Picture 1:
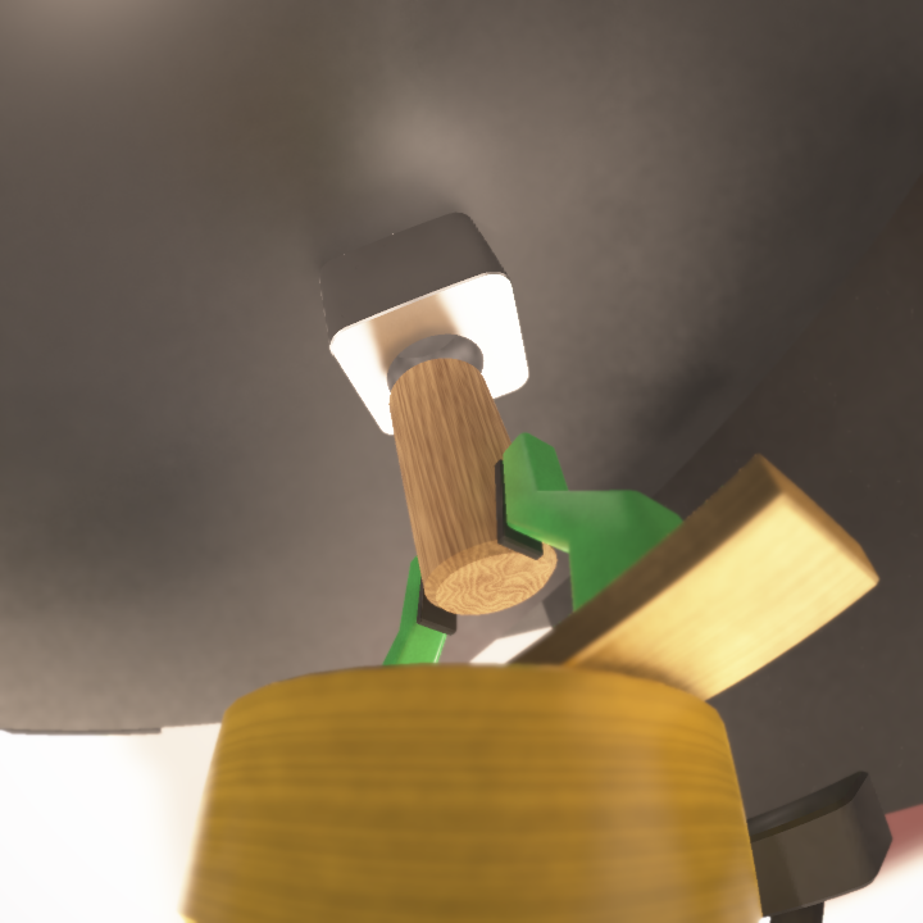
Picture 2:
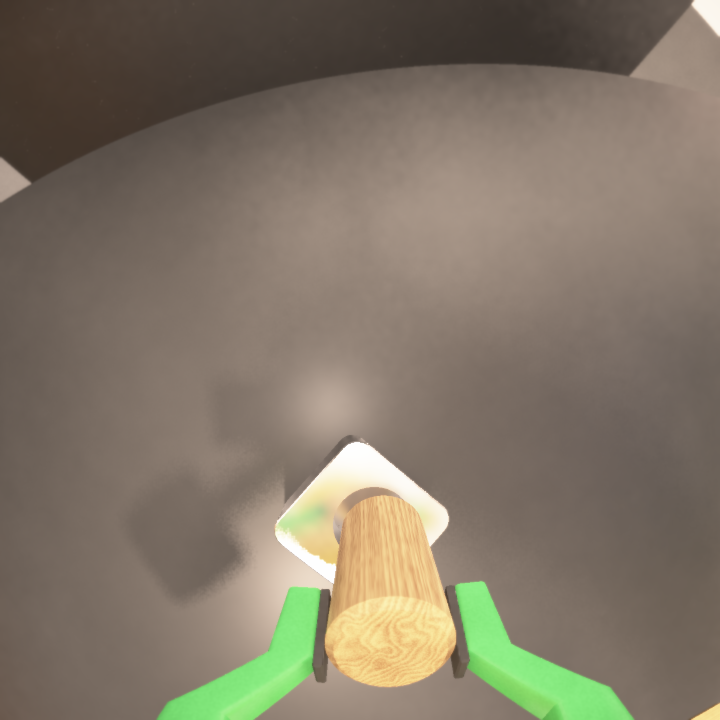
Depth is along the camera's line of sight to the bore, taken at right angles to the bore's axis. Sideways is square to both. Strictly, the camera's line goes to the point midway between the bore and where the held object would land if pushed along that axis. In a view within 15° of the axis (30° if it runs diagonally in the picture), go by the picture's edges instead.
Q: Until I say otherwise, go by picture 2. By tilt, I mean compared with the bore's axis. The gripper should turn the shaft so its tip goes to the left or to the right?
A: So the tip goes to the left.
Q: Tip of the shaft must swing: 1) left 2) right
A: 1
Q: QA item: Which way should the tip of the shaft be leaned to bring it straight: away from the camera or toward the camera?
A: The tip should be leaned 6° away from the camera.
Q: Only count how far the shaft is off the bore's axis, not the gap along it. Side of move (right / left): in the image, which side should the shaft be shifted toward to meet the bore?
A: Left
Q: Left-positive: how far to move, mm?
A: 2 mm
